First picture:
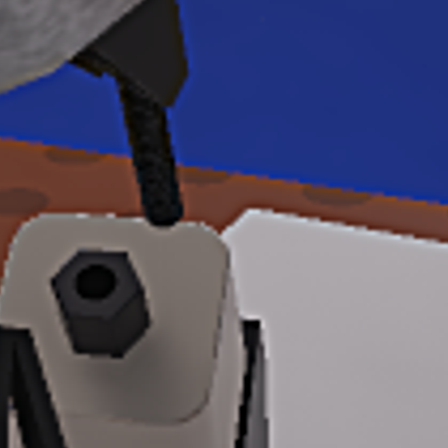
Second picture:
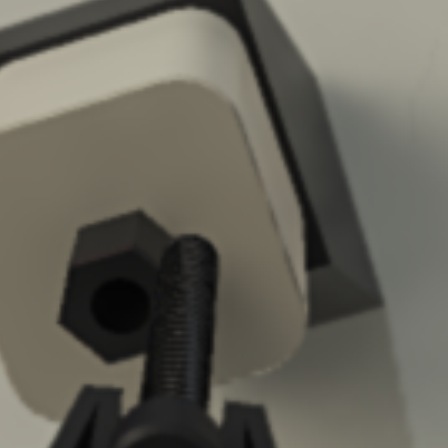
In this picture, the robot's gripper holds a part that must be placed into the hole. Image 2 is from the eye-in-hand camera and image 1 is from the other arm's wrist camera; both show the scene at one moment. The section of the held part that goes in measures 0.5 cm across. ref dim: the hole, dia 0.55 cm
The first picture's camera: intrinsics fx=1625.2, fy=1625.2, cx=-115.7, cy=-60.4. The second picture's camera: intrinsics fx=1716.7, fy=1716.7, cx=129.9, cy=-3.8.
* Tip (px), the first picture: [163, 213]
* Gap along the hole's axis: 8 mm
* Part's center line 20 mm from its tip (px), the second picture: [177, 368]
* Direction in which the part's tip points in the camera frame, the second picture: [0.08, -0.25, 0.97]
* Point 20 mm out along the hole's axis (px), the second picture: [99, 413]

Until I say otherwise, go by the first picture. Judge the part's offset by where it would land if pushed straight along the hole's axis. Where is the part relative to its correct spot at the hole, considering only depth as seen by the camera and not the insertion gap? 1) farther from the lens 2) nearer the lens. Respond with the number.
1
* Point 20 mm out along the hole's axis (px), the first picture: [71, 184]
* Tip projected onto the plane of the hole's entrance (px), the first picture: [171, 252]
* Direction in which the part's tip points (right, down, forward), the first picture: [0.23, 0.72, 0.65]

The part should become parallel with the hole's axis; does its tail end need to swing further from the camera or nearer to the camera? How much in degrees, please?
0 degrees
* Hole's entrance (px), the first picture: [95, 282]
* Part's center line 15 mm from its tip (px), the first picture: [148, 135]

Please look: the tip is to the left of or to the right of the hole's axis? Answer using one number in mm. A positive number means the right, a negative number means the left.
10

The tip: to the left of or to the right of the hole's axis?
Right

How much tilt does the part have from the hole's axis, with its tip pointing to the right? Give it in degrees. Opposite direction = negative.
0
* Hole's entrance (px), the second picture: [120, 306]
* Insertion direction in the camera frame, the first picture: [0.23, 0.72, 0.66]
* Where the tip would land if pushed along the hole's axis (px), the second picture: [194, 223]
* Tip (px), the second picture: [190, 259]

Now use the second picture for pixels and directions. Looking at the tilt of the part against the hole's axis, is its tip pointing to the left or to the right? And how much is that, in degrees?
0 degrees
